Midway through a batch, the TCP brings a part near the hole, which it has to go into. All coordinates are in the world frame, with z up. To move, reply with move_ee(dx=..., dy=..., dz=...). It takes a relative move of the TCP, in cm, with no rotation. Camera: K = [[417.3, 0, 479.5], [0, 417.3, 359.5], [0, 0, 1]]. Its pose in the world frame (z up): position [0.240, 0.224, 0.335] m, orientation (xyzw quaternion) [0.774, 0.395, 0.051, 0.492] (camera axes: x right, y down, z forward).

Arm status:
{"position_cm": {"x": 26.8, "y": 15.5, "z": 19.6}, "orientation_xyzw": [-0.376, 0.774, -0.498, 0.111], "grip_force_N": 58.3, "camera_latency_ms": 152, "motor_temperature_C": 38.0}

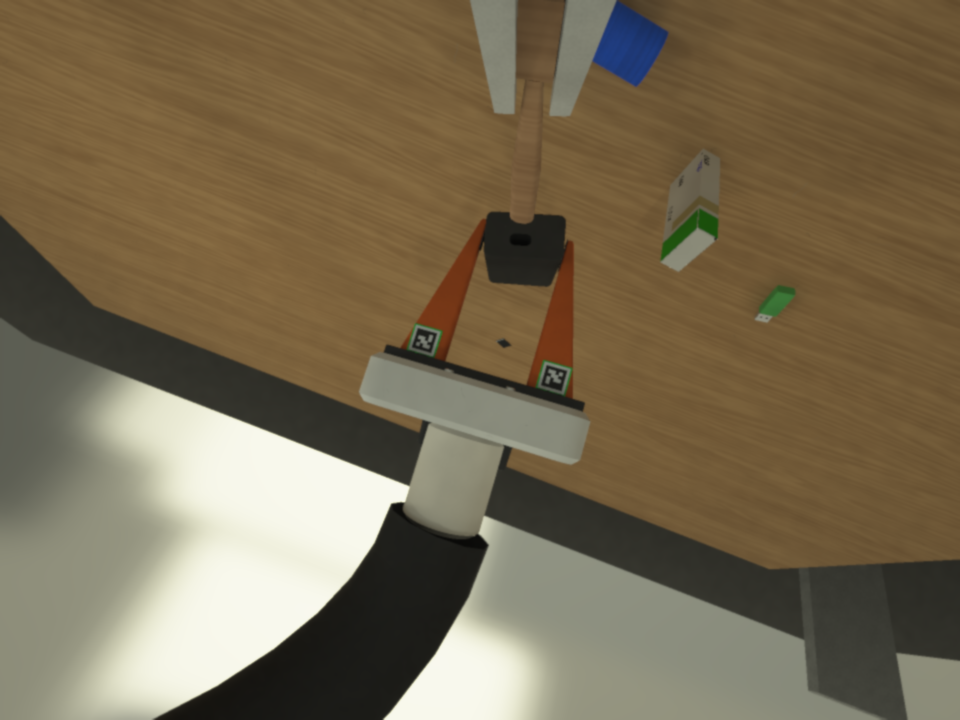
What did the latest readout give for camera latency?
152 ms

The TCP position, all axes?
{"x": 26.8, "y": 15.5, "z": 19.6}

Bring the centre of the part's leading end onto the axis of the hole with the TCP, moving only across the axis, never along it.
move_ee(dx=0.1, dy=0.0, dz=0.1)
